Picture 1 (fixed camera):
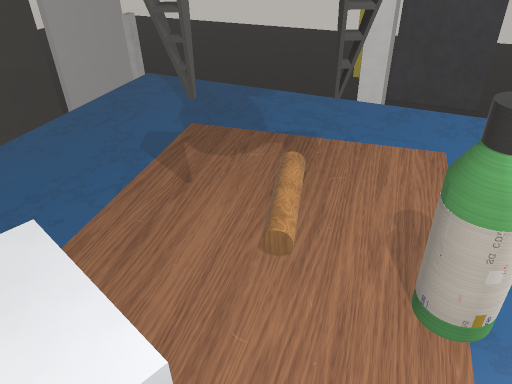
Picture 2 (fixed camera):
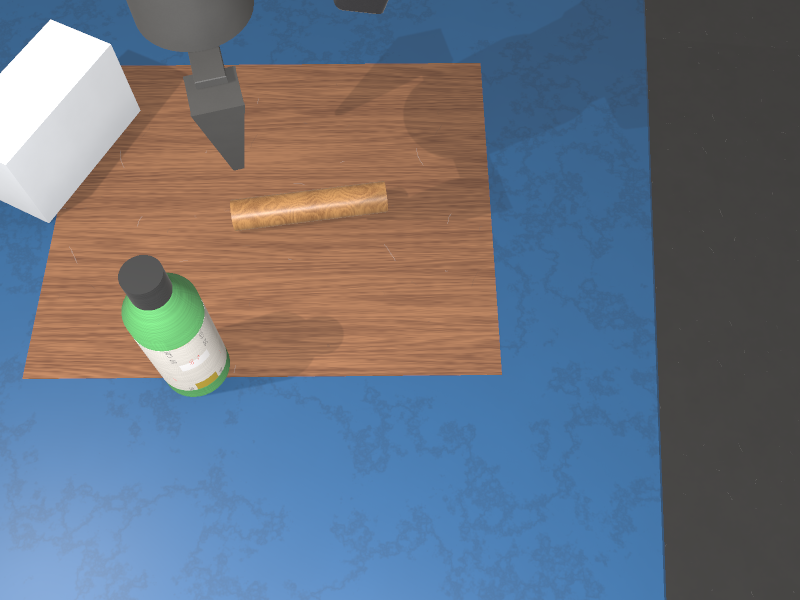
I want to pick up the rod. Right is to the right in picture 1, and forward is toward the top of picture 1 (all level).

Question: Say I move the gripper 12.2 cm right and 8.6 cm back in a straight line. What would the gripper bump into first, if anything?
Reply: The bottle
